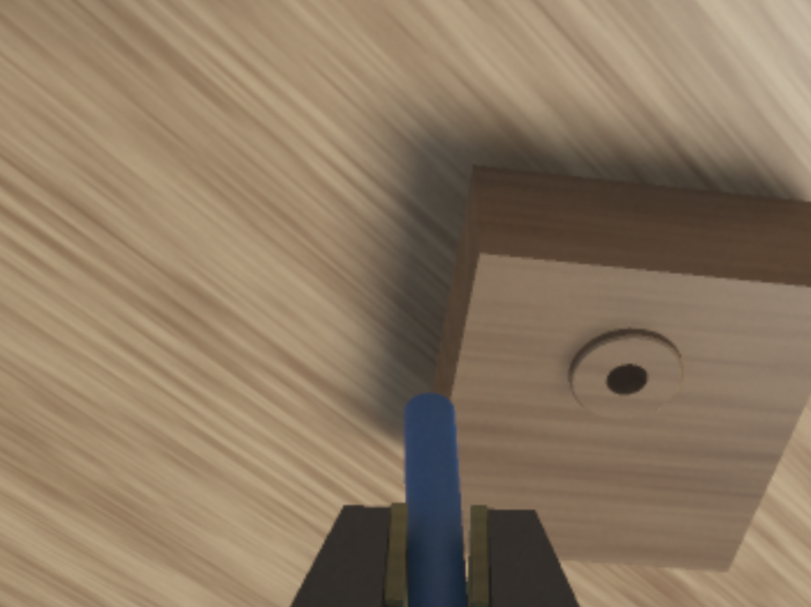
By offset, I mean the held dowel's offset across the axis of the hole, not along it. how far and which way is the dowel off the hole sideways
26 mm left
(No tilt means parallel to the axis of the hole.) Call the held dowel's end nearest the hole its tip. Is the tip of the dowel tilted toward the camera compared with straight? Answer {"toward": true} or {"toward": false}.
{"toward": false}
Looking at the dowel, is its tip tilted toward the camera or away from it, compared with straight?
away
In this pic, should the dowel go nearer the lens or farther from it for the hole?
Farther
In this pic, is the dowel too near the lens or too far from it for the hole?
Too near
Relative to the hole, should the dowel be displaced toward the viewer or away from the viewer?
Away from the viewer
